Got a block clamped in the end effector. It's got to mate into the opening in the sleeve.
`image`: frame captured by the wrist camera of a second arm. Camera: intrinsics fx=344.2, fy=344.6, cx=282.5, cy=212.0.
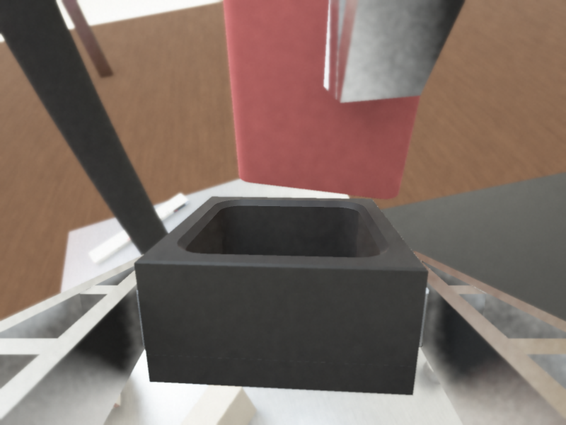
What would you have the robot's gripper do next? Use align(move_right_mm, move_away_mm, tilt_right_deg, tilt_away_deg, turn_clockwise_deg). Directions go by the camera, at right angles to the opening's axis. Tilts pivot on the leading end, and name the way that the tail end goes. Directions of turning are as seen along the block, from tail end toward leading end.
align(-8.6, -6.1, -1, 20, -10)
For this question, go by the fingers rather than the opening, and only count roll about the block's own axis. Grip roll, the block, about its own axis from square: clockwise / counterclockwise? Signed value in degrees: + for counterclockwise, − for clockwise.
-28
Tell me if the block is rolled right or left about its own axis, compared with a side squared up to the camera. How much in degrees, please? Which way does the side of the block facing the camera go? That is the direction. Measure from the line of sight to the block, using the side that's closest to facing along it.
left, 6°
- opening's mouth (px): [285, 221]
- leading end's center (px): [325, 155]
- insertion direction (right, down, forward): [0.00, 0.96, 0.27]
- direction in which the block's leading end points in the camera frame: [0.01, 0.82, 0.58]
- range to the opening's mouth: 7.8 cm
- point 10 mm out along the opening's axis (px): [285, 177]
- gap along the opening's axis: 14.1 mm
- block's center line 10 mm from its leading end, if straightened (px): [326, 109]
